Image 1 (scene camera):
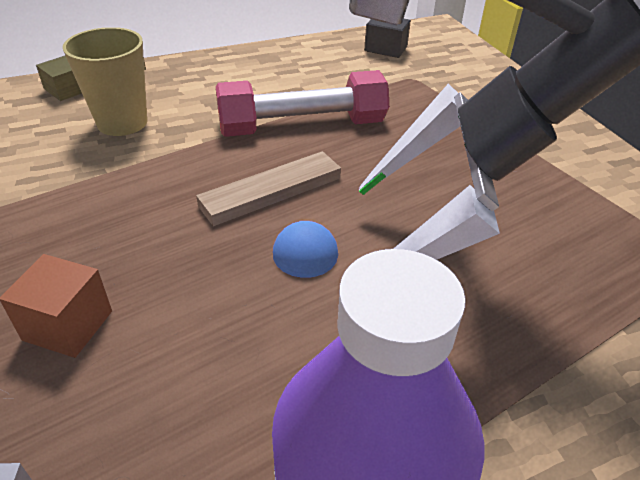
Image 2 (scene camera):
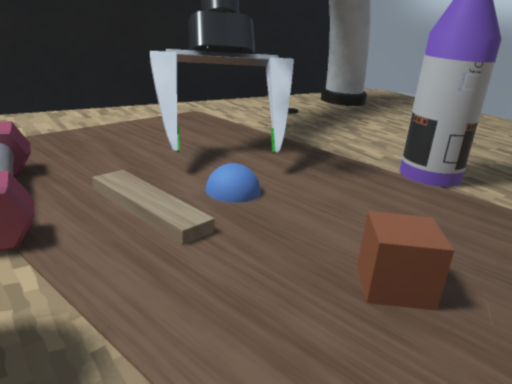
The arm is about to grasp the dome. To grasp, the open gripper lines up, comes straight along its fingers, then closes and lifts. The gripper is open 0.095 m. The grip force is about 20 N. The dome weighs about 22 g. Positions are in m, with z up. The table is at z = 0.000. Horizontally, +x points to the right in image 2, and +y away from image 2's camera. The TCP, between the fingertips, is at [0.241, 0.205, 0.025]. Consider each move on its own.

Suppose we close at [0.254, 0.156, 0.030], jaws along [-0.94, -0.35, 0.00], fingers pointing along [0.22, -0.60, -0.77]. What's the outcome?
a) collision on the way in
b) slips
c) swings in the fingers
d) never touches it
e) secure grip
d

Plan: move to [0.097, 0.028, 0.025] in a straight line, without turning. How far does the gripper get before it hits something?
About 0.054 m

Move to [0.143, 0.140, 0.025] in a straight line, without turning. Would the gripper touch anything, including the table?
No

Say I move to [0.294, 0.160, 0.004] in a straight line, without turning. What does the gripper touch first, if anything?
The dome

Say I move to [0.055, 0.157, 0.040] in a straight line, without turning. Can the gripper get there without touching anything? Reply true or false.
false
